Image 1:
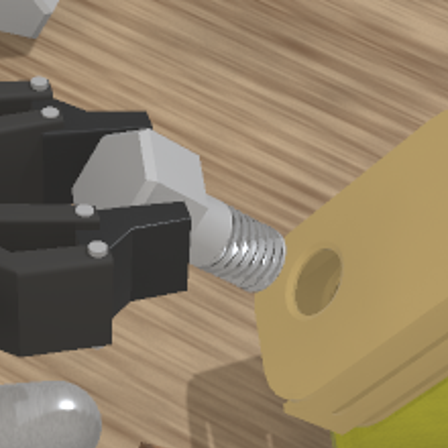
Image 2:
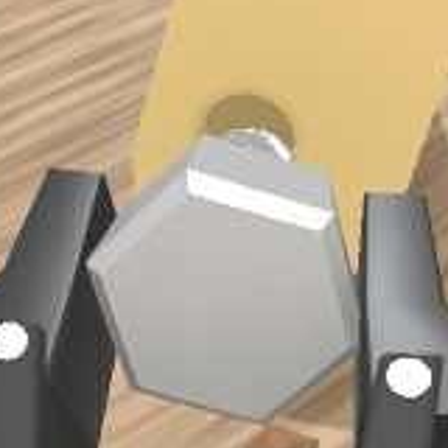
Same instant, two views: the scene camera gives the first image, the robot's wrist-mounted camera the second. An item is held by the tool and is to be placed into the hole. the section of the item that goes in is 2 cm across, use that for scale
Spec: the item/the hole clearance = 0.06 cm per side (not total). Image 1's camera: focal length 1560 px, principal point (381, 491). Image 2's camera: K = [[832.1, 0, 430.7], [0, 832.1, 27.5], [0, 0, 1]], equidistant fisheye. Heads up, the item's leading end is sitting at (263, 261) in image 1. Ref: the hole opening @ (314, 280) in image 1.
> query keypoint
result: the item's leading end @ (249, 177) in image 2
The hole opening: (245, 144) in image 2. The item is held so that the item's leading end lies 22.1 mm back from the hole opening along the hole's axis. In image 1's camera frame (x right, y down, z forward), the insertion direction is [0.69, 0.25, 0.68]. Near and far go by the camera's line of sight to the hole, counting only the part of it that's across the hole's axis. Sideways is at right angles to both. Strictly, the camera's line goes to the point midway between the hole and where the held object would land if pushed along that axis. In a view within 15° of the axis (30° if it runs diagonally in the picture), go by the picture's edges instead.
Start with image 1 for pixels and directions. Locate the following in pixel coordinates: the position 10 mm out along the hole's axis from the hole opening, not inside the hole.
(289, 269)

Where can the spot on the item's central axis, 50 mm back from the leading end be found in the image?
(132, 196)

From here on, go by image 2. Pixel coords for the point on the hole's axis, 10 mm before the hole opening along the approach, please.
(239, 158)

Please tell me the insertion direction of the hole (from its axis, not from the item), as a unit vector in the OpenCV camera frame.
[-0.11, -0.15, 0.98]

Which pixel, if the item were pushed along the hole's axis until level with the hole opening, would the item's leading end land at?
(260, 144)

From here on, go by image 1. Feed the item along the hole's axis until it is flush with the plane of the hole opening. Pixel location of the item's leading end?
(317, 287)

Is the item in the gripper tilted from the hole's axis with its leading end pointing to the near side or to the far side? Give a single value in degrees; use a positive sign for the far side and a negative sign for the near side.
+4

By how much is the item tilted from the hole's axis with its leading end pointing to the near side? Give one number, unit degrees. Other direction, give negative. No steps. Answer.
-4

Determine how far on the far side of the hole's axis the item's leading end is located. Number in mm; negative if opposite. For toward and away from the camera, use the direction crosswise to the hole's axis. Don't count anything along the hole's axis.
-3.0

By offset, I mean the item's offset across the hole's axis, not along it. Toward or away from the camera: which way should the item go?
Away from the camera

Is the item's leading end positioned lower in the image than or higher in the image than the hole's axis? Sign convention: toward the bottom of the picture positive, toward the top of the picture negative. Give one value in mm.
+1.3
